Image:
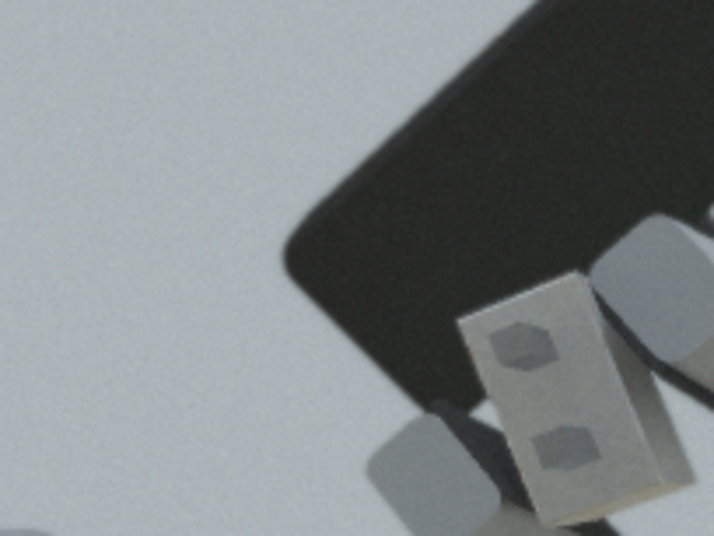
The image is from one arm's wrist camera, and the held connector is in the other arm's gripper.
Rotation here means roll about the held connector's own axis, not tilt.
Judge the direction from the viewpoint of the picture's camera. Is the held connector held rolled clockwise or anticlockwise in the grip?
Clockwise
